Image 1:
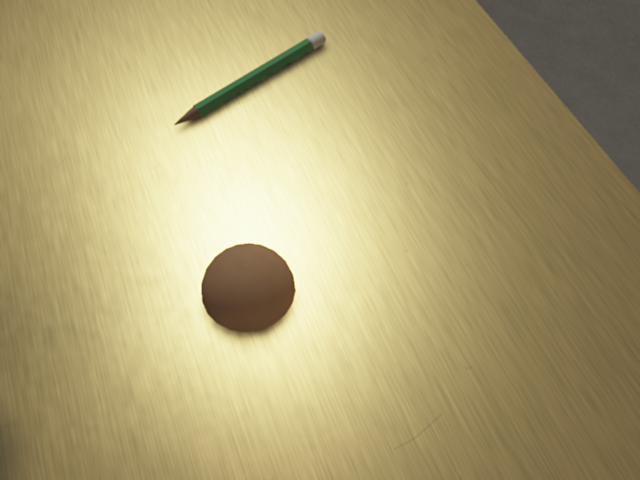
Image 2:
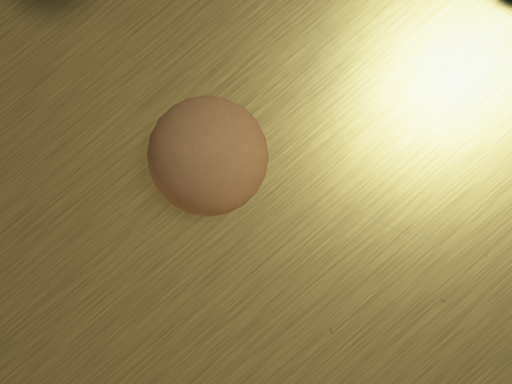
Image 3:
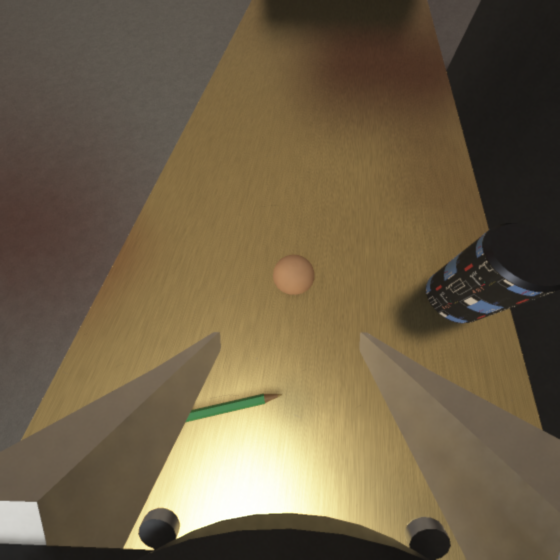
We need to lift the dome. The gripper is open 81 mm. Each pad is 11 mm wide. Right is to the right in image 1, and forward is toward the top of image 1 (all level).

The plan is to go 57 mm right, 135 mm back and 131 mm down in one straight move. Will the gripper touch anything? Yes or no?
No
